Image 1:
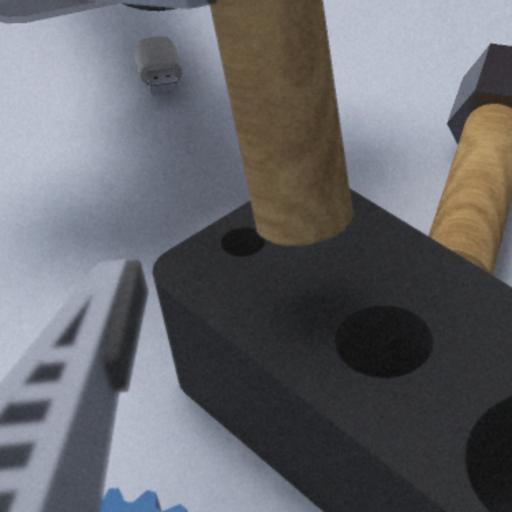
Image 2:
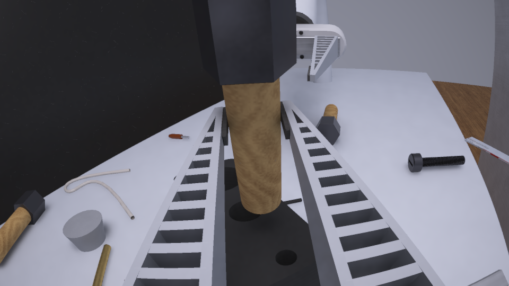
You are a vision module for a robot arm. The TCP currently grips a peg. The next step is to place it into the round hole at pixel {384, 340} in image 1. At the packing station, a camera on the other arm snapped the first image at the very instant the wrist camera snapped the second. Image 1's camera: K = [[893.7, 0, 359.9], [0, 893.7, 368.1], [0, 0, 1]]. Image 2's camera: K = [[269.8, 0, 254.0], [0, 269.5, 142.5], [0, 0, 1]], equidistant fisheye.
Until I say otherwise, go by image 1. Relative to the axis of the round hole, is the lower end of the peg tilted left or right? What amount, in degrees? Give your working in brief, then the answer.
Lower end at (305, 225)
30 mm back along its center line: (285, 107)
If it were straight, that would be at (299, 122)
The difference has a component of 15.7 px left
At about 4.4 px/mm, that's 15.7 / 4.4 = 3.6 mm
Its tail end leans asin(3.6 / 30) = 7° that way, so its lower end points right
Answer: 7 degrees right

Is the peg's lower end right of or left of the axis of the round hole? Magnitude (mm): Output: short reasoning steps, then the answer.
Lower end at (305, 225), round hole at (384, 340)
Gap along the axis ≈ 24.5 mm
Pushed straight in, it lands at (309, 295)
Its miss has a component of 73.7 px left
Scale that way ≈ 3.78 px/mm
Offset = 73.7 / 3.78 = 19.5 mm
Answer: 19.5 mm left

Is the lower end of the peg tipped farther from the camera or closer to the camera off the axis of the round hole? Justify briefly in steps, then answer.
Lower end at (305, 225)
30 mm back along its center line: (285, 107)
If it were straight, that would be at (299, 122)
The difference has a component of 19.2 px farther from the camera
At about 2.53 px/mm, that's 19.2 / 2.53 = 7.6 mm
Its tail end leans asin(7.6 / 30) = 15° that way, so its lower end points closer to the camera
Answer: closer

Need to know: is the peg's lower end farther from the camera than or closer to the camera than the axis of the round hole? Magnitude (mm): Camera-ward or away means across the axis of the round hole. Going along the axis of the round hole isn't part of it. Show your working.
Image 1: lower end at (305, 225), round hole at (384, 340)
Image 2: lower end at (261, 199), round hole at (245, 210)
Let g be the gap along the axis, d the offset away from image 1's camera, and s the offset to the right in image 1
s ≈ -19.5 mm
In image 1 it looks 28.1 mm out along the axis: 0.67 g + 0.74 d + 0.05 s = 28.1
In image 2 it looks 5.3 mm out along the axis: 0.8 g - 0.54 d + 0.26 s = 5.3
Solving: g = 24.5 mm, d = 17.1 mm
Answer: 17.1 mm farther
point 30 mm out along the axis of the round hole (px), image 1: (386, 253)
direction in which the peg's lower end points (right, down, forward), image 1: [0.12, 0.82, 0.57]
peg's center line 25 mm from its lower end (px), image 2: (258, 170)
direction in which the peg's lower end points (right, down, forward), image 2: [0.07, 0.77, 0.63]
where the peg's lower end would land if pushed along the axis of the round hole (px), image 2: (265, 229)

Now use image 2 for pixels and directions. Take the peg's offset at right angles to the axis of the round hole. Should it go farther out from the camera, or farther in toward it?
Farther out from the camera, 23.3 mm.
